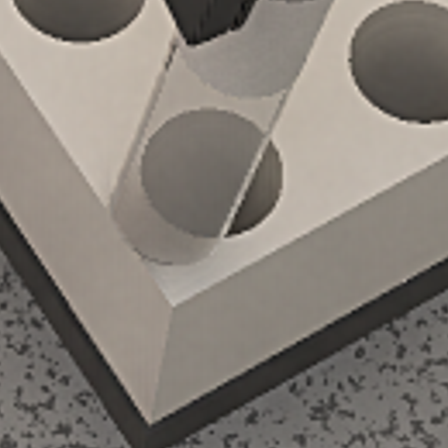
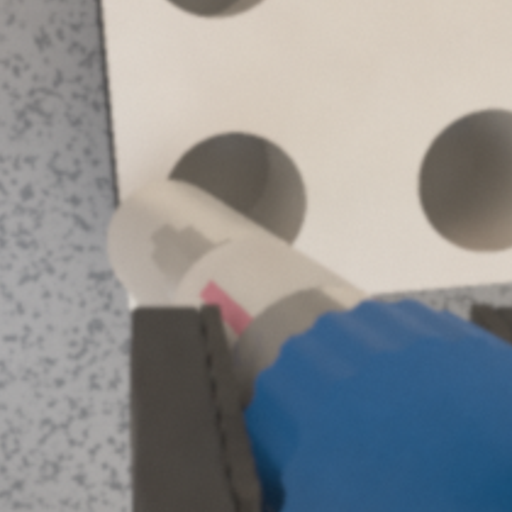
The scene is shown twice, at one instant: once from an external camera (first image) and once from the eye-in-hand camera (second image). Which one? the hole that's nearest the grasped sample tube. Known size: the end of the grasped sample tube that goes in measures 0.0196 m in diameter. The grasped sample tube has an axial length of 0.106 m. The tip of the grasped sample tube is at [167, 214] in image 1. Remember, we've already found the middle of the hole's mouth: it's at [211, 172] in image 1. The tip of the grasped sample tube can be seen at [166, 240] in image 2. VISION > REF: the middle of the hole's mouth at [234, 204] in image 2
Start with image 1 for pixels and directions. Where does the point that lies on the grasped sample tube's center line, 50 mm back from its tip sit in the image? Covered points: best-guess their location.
[237, 50]

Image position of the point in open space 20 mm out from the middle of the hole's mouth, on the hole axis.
[223, 115]

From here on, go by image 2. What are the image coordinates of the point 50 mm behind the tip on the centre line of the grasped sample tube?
[246, 314]

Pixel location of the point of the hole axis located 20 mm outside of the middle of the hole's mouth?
[248, 224]

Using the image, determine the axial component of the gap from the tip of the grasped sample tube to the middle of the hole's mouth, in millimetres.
4 mm

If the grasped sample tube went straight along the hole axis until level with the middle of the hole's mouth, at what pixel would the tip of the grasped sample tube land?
[165, 236]

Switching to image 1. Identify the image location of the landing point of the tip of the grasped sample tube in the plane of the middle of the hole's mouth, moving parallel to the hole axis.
[165, 225]

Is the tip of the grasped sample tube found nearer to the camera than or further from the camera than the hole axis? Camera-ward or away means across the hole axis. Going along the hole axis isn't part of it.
nearer

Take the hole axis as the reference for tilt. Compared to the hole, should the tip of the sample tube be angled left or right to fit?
Right.

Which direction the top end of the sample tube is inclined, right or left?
It is inclined to the right.

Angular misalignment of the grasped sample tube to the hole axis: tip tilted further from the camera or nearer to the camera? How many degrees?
nearer, 5 degrees

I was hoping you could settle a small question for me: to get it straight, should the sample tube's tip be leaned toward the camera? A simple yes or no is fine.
No

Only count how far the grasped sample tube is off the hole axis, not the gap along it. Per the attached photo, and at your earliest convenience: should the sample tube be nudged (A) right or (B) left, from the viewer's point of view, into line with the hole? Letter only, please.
A

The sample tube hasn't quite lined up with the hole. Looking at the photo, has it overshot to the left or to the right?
It has overshot to the left.

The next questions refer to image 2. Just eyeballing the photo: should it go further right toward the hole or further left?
It should go further right.

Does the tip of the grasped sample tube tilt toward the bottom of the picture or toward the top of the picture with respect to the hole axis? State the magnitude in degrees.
0 degrees

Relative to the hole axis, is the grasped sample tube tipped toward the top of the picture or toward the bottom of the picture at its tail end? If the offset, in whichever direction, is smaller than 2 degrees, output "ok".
ok
